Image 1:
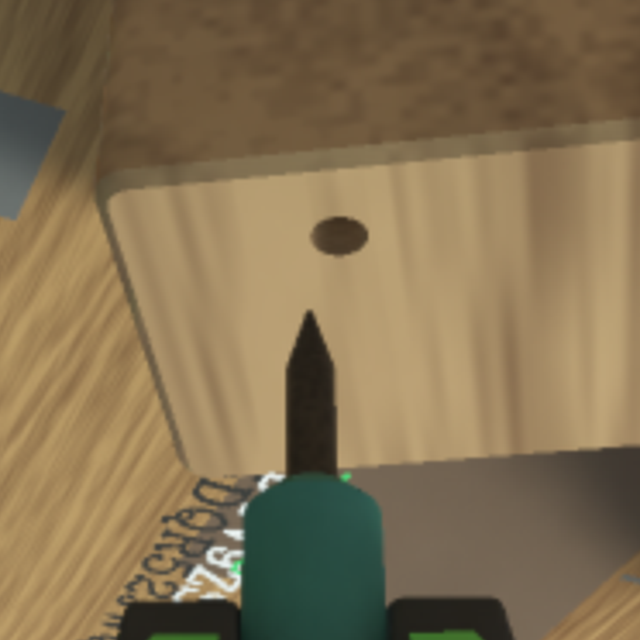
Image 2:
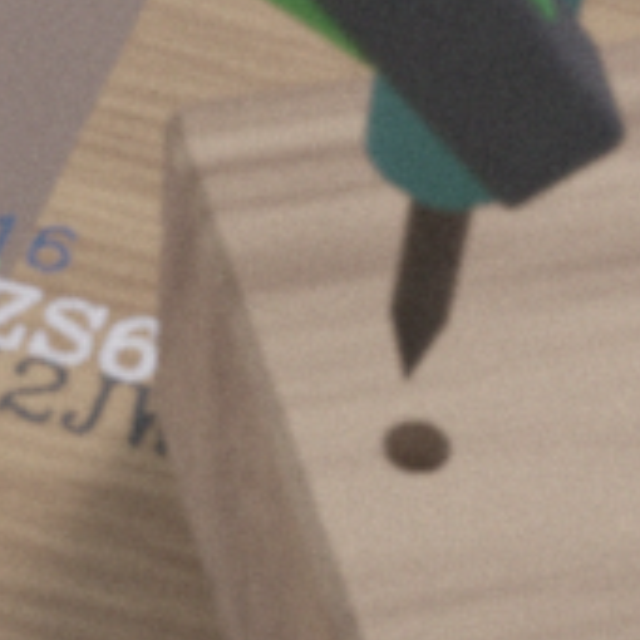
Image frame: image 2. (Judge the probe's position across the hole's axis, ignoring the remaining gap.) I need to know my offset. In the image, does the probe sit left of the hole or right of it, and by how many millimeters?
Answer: Left of it, 2 mm
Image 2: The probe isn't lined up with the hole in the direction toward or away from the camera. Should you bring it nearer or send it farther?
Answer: Farther
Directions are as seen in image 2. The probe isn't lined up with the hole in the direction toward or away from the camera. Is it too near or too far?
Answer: Too near
